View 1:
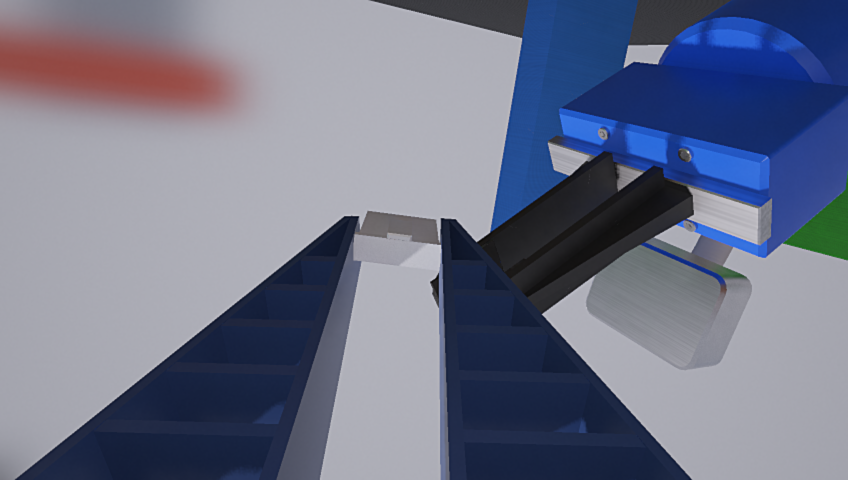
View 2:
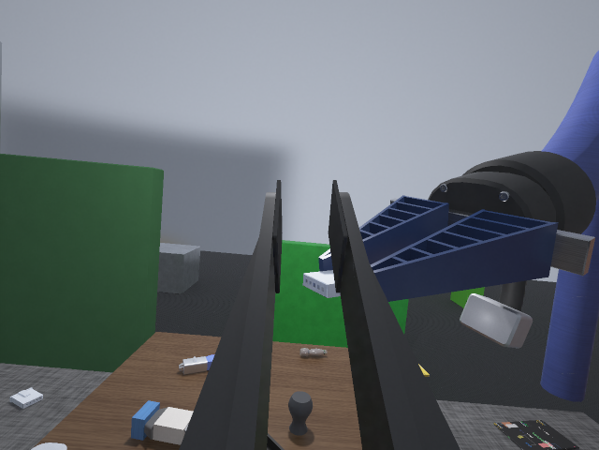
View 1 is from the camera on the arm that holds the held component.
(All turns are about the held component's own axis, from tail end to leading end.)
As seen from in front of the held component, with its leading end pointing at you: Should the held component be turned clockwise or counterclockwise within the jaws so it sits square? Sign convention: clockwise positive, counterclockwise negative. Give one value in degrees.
6.3
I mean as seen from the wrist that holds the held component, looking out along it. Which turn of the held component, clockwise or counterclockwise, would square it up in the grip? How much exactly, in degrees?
Counterclockwise, 6.3°
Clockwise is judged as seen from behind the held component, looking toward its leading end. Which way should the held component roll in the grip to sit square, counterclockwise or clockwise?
Counterclockwise
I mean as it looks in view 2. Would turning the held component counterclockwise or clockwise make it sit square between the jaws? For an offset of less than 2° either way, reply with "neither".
Clockwise
